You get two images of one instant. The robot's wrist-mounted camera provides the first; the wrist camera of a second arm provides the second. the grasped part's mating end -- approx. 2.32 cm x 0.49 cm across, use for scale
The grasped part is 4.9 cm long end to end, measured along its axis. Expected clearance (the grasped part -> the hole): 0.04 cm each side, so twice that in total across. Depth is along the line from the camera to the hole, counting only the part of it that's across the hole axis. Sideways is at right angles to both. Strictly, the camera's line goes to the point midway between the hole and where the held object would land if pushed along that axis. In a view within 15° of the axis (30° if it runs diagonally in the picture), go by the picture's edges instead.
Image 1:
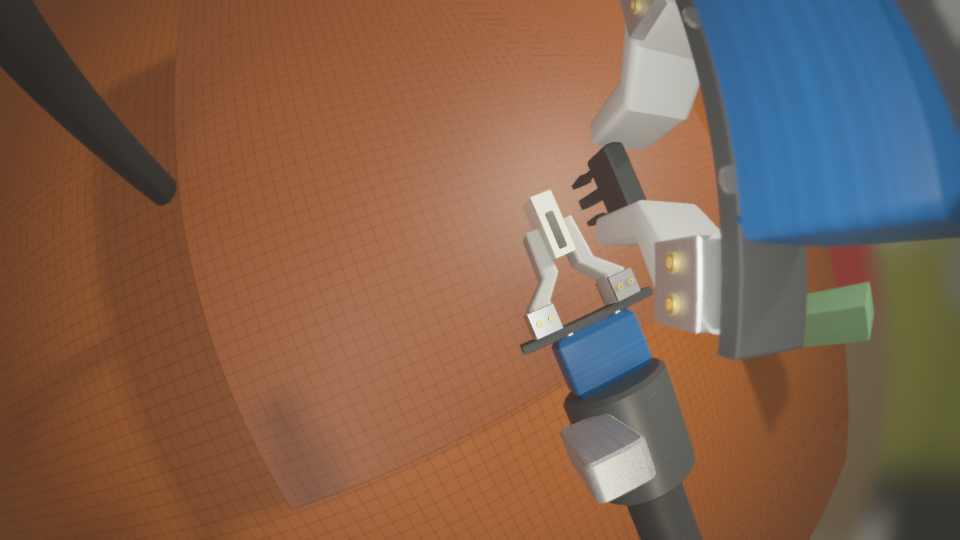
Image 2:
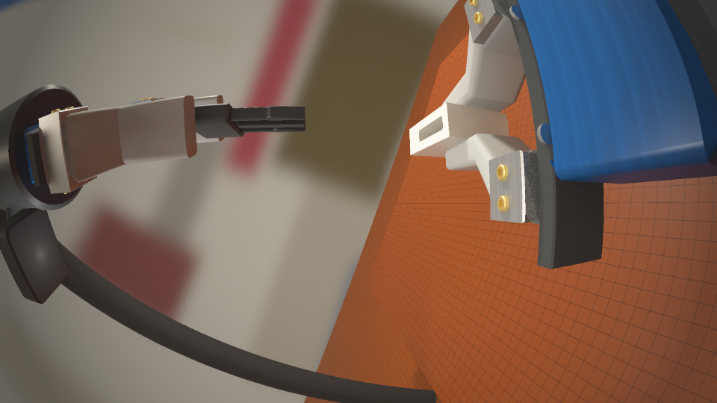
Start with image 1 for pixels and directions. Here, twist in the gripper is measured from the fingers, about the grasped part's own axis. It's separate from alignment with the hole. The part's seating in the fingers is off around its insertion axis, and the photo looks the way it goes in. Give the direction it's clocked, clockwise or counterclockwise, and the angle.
counterclockwise, 21°
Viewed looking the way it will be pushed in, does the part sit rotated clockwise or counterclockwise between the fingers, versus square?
counterclockwise
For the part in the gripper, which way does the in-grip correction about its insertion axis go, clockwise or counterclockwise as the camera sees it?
clockwise
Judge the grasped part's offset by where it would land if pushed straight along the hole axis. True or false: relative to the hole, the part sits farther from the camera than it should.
True
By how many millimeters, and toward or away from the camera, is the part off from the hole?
3.3 mm away from the camera.
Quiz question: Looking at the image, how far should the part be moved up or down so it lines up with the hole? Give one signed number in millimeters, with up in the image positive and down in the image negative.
-4.3 mm
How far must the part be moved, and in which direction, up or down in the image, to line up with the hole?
4.3 mm down
